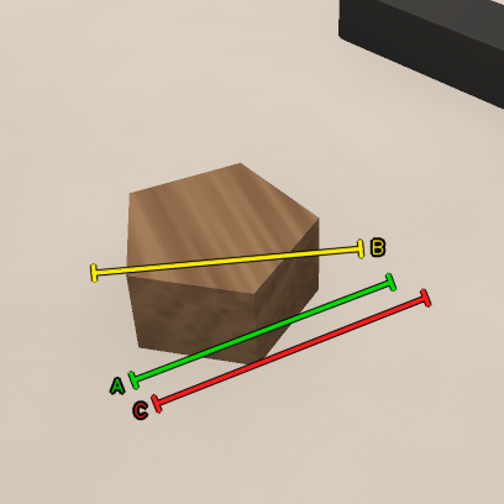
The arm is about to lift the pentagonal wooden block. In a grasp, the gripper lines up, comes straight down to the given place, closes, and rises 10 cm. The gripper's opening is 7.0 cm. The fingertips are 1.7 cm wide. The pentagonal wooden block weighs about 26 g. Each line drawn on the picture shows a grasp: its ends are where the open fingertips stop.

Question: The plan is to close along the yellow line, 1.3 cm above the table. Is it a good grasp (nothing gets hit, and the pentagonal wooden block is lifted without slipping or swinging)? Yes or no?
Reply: Yes
